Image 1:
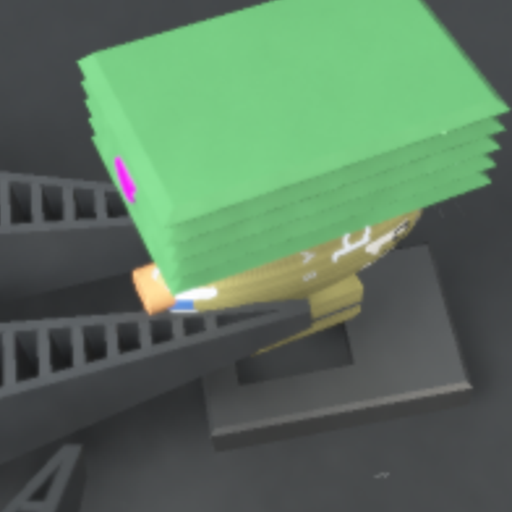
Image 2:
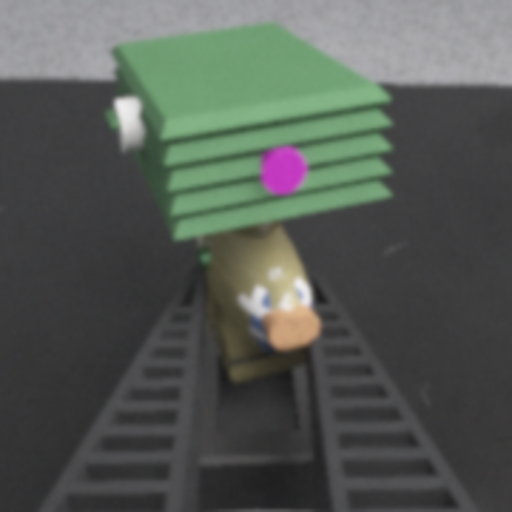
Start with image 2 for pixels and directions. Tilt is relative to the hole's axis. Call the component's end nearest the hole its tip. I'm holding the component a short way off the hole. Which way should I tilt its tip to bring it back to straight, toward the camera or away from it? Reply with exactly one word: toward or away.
away

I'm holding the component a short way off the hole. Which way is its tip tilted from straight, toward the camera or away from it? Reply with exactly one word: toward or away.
toward

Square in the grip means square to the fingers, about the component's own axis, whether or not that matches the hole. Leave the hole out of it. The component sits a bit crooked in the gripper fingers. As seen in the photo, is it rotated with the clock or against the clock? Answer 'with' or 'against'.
against

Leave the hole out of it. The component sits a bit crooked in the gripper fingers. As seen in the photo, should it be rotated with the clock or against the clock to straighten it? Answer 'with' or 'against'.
with

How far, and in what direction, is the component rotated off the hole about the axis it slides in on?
15 degrees counterclockwise

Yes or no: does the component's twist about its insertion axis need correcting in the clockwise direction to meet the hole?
Yes

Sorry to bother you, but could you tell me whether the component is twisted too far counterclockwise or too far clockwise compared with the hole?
Counterclockwise

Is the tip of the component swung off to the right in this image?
Yes.

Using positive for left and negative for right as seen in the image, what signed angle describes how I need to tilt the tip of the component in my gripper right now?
4°
